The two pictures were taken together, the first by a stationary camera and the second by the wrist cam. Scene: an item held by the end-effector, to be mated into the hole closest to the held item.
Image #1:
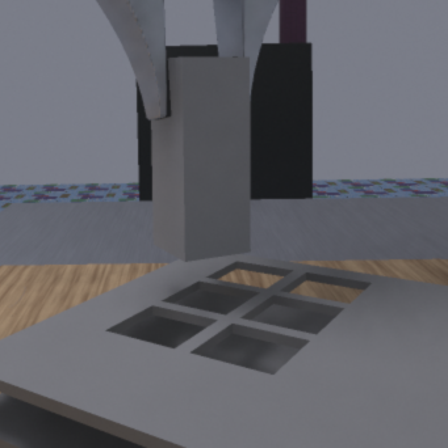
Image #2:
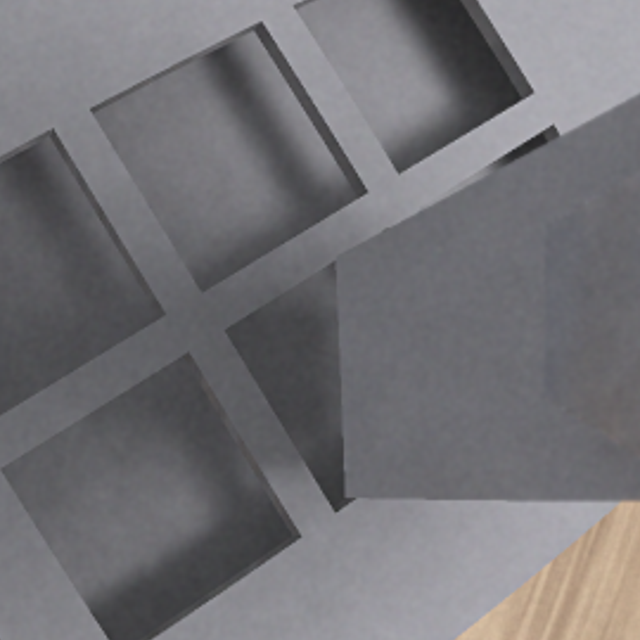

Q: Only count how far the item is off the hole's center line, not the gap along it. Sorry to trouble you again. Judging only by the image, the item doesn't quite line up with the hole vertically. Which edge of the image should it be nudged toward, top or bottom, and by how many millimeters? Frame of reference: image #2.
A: Top, 3.9 mm
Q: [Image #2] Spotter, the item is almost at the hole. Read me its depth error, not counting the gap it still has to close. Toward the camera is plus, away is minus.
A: -2.5 mm
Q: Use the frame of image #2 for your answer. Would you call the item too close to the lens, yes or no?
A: No
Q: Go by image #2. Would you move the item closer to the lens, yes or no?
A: Yes
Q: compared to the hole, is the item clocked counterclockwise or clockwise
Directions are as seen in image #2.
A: clockwise
